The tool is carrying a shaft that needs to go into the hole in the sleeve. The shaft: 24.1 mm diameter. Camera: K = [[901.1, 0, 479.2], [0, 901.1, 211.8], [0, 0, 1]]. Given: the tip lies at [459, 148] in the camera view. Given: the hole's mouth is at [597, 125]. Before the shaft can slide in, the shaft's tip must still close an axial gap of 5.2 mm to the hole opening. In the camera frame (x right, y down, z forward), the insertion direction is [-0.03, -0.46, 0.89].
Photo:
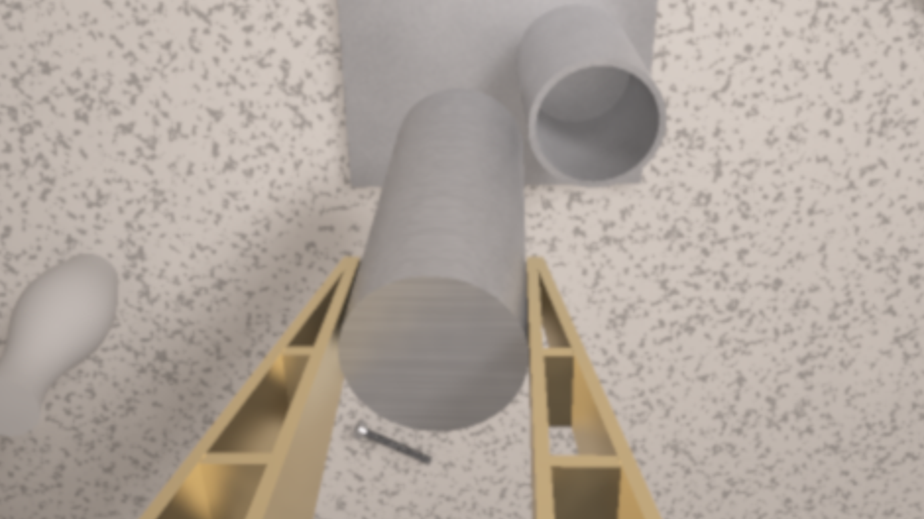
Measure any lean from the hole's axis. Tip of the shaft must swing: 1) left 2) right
1
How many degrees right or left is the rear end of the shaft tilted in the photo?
3.3° left.
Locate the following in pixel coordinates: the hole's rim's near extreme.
[588, 66]
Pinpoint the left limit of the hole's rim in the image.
[536, 137]
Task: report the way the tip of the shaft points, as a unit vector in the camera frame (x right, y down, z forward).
[0.03, -0.46, 0.89]
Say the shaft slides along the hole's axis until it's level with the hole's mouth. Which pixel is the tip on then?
[459, 137]
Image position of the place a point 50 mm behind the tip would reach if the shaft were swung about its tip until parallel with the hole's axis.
[462, 288]
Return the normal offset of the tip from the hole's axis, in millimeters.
27.1 mm
